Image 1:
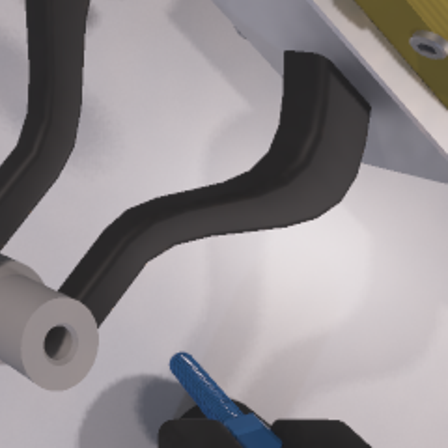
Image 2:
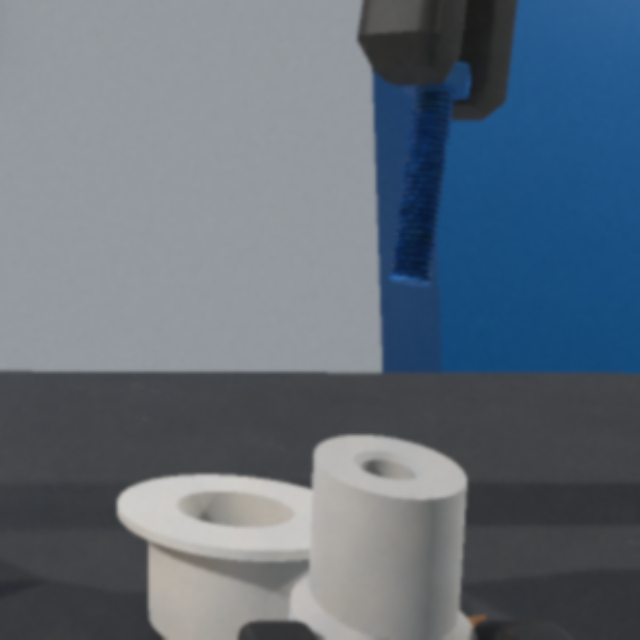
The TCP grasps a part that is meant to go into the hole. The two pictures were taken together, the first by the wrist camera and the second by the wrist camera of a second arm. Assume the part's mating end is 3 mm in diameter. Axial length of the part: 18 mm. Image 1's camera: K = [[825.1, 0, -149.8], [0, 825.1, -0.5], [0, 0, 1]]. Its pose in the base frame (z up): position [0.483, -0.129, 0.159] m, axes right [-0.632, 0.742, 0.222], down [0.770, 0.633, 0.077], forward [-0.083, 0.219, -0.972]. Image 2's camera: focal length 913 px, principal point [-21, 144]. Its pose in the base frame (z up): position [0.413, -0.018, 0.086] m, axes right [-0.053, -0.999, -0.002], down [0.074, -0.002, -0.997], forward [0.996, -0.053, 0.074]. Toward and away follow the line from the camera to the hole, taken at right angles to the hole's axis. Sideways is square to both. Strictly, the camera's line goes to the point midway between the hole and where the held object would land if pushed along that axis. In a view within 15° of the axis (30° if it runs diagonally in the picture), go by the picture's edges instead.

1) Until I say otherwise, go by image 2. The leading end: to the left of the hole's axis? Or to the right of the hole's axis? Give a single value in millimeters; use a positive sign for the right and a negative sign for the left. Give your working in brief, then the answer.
Leading end at [409, 283], hole at [388, 464]
Gap along the axis ≈ 17.2 mm
Pushed straight in, it lands at [398, 493]
Its miss has a component of 12.0 px to the right
Scale that way ≈ 13.51 px/mm
Offset = 12.0 / 13.51 = 0.9 mm
So: 0.9

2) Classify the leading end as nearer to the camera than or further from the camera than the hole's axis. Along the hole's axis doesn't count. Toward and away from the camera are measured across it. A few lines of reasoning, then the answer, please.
Image 2: leading end at [409, 283], hole at [388, 464]
Image 1: leading end at [181, 364], hole at [60, 344]
Let g be the gap along the axis, d the offset away from image 2's camera, and s the offset to the right in image 2
s ≈ 0.9 mm
In image 2 it looks 13.7 mm out along the axis: 0.92 g + 0.4 d = 13.7
In image 1 it looks -4.7 mm across the axis (down is positive): 0.81 d - 0.58 s = -4.7
Solving: g = 17.1 mm, d = -5.2 mm
So: Nearer

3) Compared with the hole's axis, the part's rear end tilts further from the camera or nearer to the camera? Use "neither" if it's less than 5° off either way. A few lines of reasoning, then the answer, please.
If it were straight, the part would be seen about 77° from end-on
It's seen about 98° from end-on
Its rear end leans 98 - 77 = 21° further from the camera, so its leading end points nearer to the camera
So: Further
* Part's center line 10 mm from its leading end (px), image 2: [425, 159]
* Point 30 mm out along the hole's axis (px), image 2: [405, 113]
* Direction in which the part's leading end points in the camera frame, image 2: [-0.22, 0.96, -0.19]
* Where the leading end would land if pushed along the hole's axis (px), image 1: [88, 318]
